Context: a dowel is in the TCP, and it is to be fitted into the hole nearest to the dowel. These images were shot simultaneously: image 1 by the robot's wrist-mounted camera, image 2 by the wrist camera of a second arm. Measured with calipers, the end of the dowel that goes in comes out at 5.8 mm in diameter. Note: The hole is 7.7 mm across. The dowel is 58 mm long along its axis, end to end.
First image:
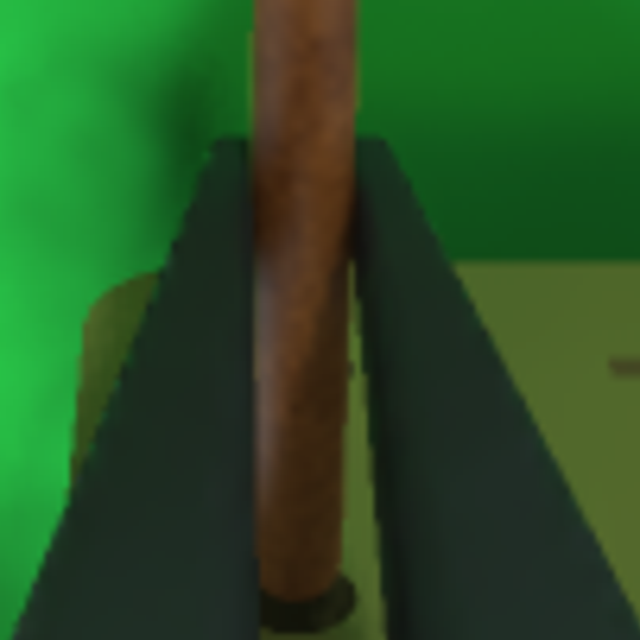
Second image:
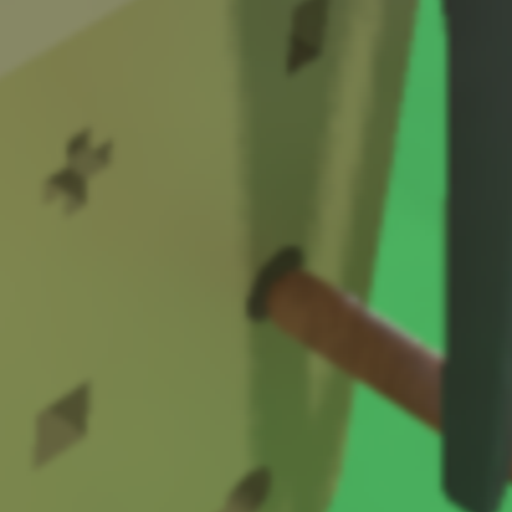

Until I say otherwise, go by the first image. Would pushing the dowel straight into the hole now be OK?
Yes. It's lined up and straight, so slide it straight in.
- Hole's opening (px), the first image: x=296, y=596
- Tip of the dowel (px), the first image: x=295, y=591
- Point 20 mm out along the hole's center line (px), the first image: x=301, y=325
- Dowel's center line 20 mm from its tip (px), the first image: x=300, y=319
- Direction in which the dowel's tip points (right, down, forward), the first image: [0.00, 0.87, 0.49]
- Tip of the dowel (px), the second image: x=276, y=287
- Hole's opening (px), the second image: x=274, y=284
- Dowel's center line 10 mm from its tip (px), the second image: x=360, y=343
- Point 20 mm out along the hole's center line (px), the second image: x=445, y=396
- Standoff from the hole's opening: 0.2 mm
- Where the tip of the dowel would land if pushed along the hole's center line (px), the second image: x=275, y=286
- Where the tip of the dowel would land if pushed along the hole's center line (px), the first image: x=294, y=593
